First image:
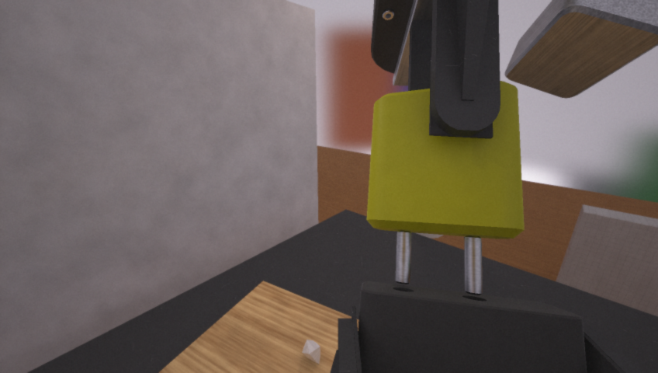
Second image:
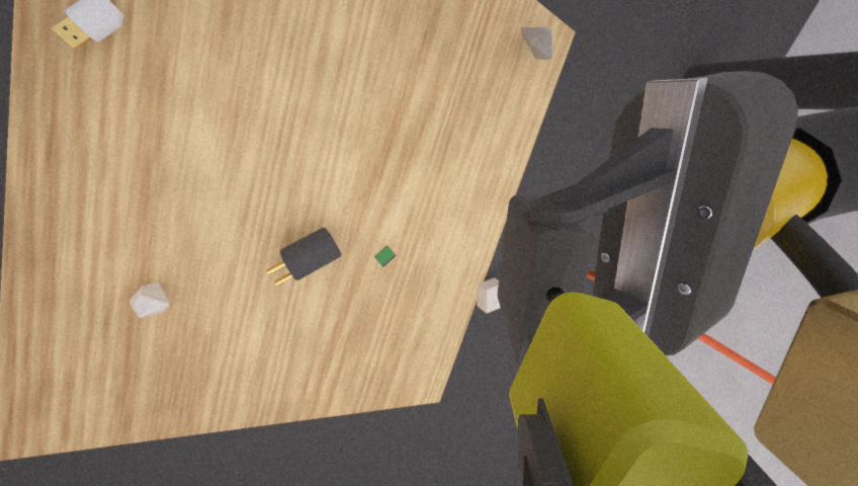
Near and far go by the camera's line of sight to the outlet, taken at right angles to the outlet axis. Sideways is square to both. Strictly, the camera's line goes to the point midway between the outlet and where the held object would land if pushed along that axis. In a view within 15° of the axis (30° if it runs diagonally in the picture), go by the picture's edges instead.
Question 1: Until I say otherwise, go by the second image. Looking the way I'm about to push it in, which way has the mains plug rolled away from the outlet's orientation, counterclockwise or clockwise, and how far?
Clockwise, 12.7°.

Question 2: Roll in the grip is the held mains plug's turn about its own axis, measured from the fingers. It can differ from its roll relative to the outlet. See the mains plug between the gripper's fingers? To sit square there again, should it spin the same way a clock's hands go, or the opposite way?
It should spin the opposite way to a clock's hands, by 17.1°.

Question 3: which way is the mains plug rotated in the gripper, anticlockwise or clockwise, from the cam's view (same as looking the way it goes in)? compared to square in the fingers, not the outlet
clockwise

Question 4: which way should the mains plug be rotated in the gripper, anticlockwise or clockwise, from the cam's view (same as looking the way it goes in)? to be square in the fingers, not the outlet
anticlockwise

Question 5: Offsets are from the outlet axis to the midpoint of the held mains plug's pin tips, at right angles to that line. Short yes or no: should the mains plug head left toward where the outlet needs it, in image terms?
No
